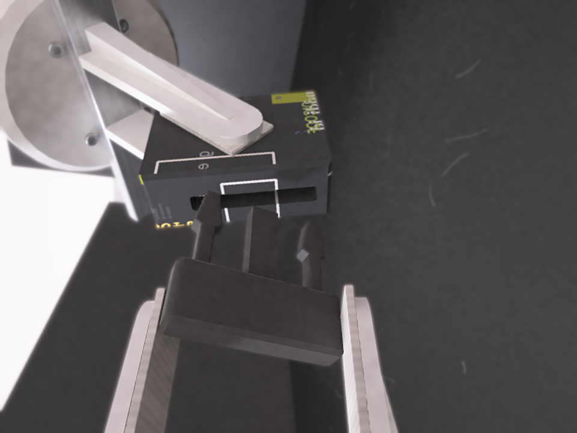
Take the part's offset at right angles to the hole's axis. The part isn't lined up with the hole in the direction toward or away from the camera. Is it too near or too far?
Too near

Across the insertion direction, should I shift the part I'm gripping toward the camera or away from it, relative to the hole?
I should shift it away from the camera.

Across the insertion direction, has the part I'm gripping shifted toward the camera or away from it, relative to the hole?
It has shifted toward the camera.

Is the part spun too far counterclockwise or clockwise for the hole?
Clockwise

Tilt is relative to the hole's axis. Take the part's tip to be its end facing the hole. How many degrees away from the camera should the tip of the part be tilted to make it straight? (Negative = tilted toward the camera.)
4°

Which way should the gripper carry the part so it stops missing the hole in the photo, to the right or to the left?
It should carry it to the left.

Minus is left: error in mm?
1.8 mm

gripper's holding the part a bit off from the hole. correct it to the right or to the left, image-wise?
to the left

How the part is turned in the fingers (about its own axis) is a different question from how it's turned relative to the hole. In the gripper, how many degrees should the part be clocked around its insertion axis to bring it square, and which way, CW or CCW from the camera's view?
26° CCW

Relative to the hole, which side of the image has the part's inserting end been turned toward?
Right

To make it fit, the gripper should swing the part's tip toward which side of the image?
Left
